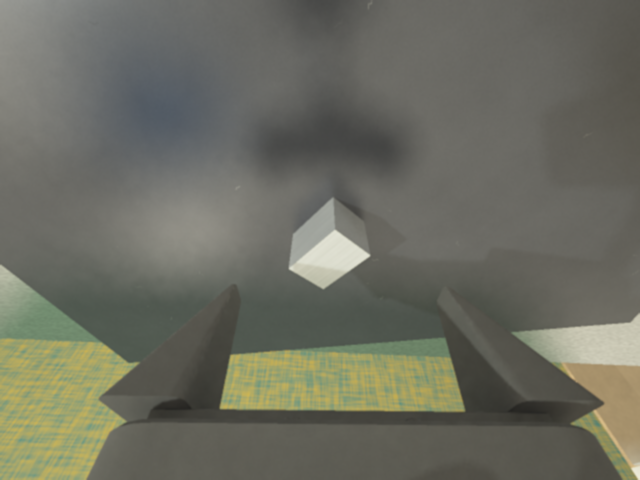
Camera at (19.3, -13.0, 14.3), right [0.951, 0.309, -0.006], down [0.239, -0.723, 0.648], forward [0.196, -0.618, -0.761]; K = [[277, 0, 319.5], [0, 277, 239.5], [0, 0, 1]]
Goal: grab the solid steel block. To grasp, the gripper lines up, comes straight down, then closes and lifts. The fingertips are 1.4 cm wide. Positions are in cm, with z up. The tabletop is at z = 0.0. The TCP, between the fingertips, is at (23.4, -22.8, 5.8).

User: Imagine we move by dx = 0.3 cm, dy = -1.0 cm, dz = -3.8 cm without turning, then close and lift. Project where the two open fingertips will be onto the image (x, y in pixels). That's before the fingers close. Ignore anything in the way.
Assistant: (256, 253) and (414, 255)

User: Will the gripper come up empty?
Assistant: No

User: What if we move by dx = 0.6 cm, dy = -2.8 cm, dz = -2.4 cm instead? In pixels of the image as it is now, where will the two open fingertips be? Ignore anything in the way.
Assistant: (252, 291) and (409, 293)

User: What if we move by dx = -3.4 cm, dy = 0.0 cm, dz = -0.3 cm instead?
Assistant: (166, 273) and (374, 275)

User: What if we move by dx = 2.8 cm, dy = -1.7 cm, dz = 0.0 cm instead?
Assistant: (286, 322) and (465, 324)

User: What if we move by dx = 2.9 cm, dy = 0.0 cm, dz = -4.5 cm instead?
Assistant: (301, 244) and (456, 246)
